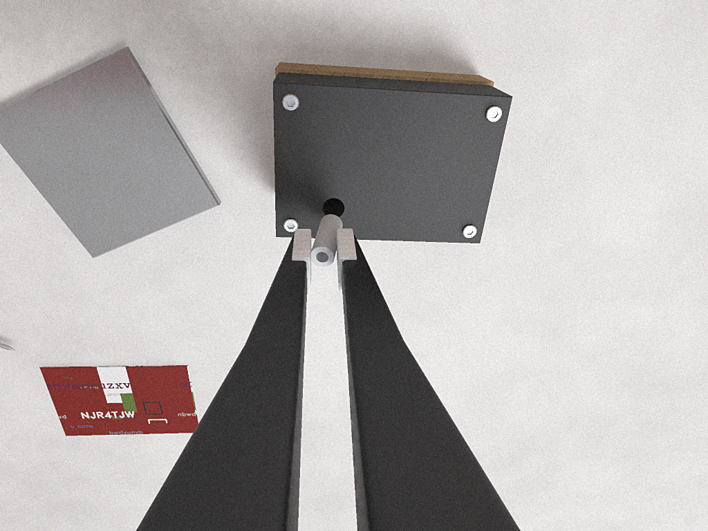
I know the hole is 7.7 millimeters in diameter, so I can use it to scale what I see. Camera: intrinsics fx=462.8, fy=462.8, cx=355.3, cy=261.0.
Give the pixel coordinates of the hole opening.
(333,208)
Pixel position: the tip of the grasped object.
(331,224)
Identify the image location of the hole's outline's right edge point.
(344,207)
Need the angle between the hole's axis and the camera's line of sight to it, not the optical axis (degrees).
22.9
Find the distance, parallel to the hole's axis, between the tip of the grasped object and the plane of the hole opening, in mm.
8 mm
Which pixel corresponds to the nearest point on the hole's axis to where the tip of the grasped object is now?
(334,217)
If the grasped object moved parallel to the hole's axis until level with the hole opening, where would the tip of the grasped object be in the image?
(331,214)
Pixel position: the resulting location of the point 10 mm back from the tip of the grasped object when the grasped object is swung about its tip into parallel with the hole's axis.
(332,237)
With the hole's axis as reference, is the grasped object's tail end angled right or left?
left
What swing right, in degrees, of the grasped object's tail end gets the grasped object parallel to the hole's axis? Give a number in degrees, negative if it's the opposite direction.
9.7
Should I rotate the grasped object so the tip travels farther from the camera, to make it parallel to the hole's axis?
yes
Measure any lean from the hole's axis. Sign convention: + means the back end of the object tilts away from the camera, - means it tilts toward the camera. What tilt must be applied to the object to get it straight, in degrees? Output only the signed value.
-5.4
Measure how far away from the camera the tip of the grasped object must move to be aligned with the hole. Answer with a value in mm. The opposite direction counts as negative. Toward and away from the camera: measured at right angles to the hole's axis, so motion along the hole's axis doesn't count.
-2
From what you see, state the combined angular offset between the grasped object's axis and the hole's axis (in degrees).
11.0
